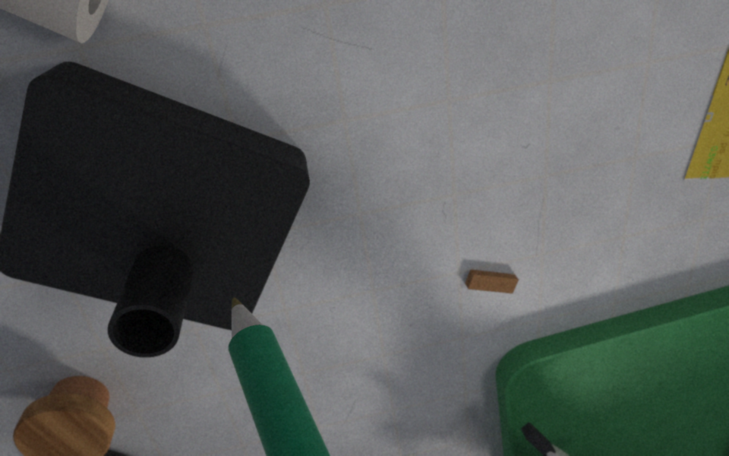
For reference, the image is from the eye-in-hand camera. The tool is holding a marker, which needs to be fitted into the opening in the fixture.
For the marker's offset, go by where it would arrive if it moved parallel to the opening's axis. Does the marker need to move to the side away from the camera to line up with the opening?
Yes
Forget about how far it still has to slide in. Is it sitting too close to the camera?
Yes
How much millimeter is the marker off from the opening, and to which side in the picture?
25 mm to the right
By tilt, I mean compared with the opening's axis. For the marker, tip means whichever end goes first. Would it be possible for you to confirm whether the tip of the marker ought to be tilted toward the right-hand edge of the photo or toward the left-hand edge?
It ought to be tilted toward the right-hand edge.
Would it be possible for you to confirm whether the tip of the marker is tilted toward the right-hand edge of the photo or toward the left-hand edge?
It is tilted toward the left-hand edge.
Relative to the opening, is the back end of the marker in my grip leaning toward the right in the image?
Yes
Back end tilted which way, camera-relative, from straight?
Away from the camera.
